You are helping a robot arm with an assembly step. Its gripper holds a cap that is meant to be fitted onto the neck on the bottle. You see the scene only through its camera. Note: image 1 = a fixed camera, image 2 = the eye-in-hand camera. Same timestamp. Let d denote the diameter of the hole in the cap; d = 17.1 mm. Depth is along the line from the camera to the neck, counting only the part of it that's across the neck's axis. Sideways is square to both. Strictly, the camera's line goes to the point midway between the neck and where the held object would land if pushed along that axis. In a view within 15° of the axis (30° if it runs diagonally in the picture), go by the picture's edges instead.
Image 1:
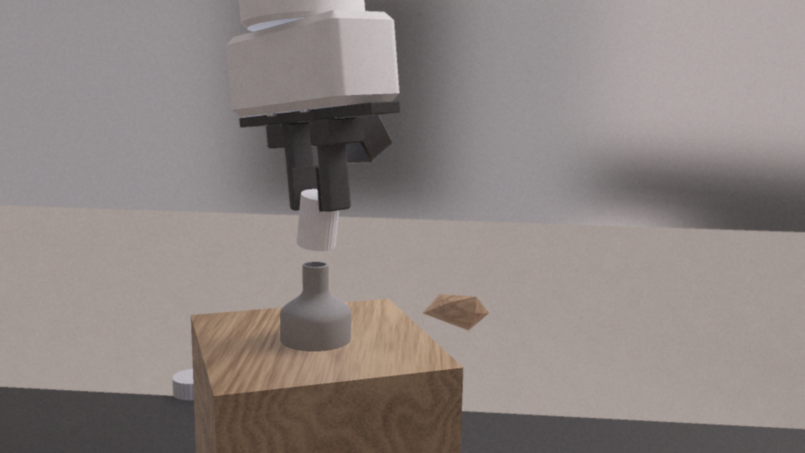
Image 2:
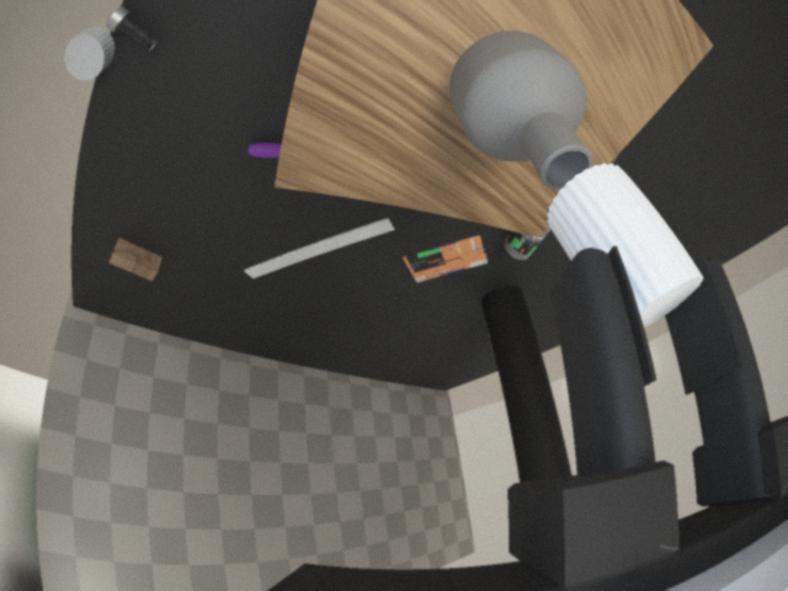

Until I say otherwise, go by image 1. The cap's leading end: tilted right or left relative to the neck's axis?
left

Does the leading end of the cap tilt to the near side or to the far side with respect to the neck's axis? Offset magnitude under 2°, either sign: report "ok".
far side

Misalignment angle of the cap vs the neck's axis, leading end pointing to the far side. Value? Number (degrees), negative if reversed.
+7
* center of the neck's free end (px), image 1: [315, 264]
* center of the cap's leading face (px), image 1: [316, 244]
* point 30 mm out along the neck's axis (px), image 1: [315, 214]
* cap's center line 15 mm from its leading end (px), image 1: [318, 219]
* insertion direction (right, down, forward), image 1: [-0.02, 0.98, 0.21]
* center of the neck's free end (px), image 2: [567, 169]
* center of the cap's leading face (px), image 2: [587, 200]
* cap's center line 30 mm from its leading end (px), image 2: [659, 308]
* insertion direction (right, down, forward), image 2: [-0.13, -0.87, 0.48]
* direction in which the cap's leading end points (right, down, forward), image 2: [-0.28, -0.83, 0.48]
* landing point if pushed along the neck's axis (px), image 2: [567, 167]
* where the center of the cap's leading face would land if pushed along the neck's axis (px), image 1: [316, 264]
